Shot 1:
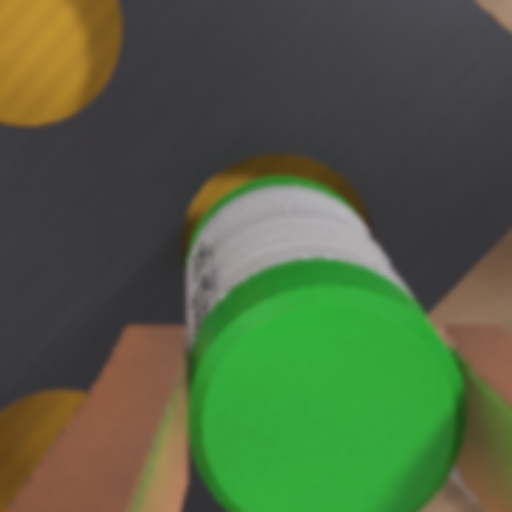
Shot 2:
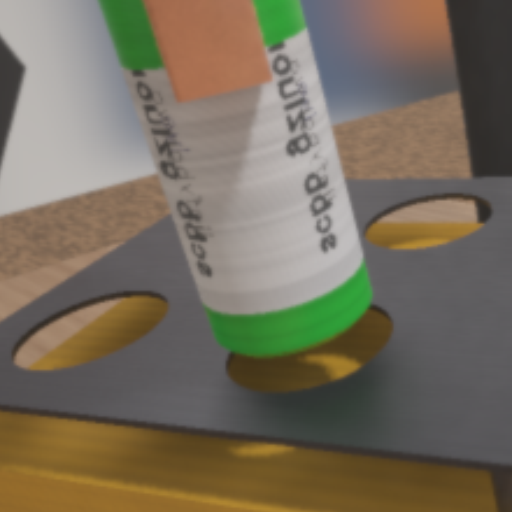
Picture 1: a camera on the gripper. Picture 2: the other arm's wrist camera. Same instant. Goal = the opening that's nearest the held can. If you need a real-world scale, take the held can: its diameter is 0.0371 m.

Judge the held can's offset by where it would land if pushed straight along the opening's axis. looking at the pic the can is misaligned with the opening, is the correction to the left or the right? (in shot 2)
to the right
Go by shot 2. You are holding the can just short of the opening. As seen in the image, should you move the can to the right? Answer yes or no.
Yes
